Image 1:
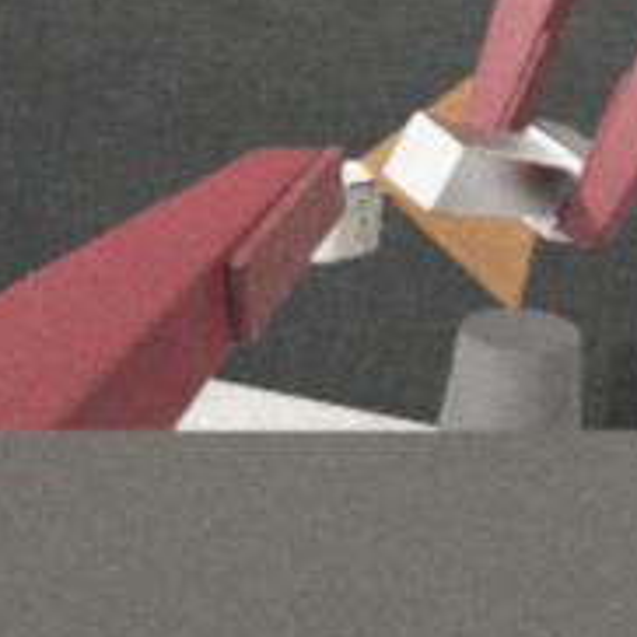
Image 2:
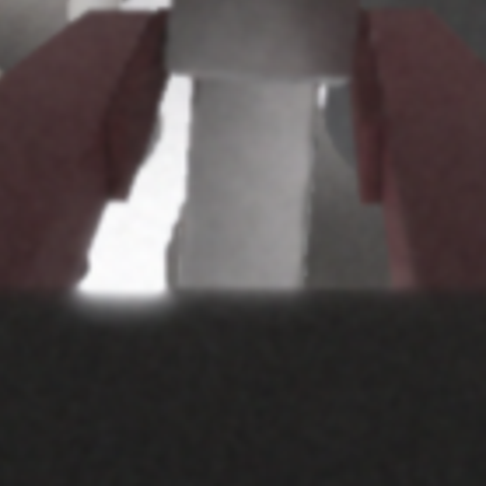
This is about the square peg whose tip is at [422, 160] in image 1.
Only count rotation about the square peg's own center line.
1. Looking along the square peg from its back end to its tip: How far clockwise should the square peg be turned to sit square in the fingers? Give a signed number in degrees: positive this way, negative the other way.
4.6
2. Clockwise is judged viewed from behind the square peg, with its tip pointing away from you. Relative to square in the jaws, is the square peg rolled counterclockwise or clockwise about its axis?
Counterclockwise
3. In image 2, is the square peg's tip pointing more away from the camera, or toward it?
Away
